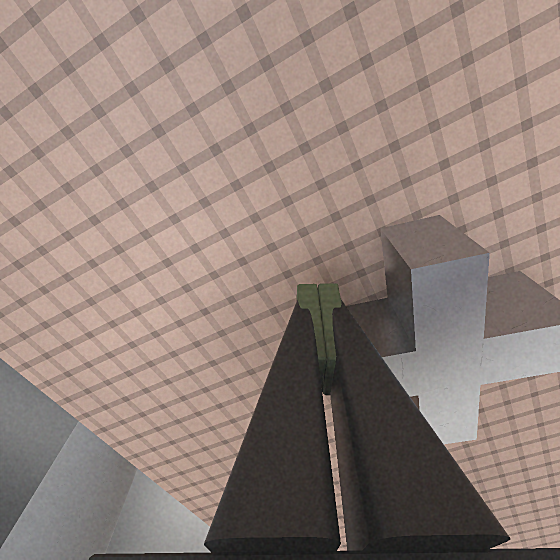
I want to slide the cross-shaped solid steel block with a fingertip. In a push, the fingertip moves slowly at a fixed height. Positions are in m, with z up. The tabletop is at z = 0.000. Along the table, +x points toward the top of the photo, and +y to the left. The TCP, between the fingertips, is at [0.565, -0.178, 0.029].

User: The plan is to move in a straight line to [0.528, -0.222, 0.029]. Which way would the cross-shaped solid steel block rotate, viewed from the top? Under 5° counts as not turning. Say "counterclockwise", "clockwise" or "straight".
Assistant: counterclockwise
